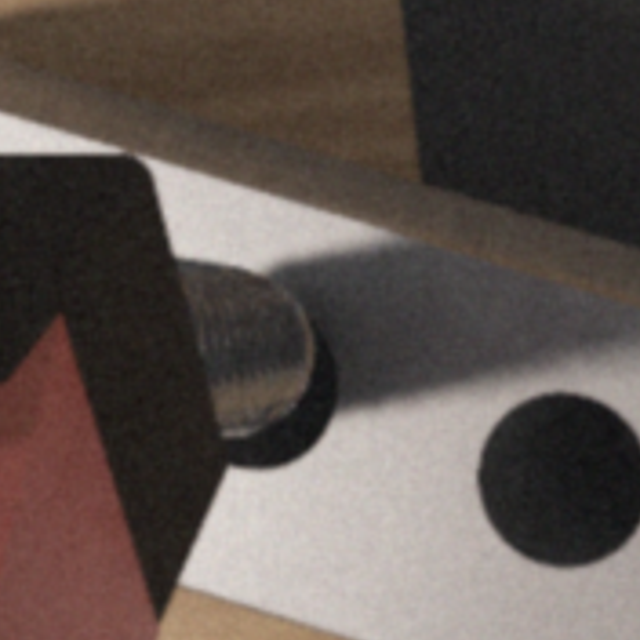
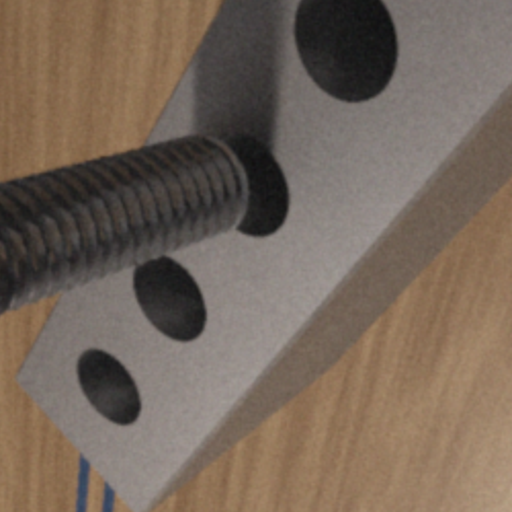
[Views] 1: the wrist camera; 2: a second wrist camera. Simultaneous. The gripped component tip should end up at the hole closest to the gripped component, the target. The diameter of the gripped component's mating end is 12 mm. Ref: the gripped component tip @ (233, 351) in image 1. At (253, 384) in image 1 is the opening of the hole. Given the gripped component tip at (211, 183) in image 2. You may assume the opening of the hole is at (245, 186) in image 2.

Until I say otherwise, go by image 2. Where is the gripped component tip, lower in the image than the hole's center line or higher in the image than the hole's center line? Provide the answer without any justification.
higher
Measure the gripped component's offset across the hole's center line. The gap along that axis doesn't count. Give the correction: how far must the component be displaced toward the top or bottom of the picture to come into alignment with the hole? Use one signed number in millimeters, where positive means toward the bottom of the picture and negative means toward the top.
+2.0 mm
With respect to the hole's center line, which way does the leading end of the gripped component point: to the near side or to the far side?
far side
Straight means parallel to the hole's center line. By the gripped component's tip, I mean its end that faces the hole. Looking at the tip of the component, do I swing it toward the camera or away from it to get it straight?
Toward
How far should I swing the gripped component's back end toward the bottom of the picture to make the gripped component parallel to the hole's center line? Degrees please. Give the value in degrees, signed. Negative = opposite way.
+7
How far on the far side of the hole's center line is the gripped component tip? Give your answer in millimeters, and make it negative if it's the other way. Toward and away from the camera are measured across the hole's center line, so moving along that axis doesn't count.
+1.5
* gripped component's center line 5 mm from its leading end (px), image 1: (208, 350)
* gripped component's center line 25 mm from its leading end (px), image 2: (37, 236)
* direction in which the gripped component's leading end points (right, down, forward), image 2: [0.54, -0.33, 0.77]
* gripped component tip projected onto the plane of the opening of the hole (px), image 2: (229, 174)
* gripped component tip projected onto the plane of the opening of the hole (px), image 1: (252, 349)
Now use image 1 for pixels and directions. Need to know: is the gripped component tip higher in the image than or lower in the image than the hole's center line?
higher
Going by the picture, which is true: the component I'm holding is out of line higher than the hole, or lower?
higher
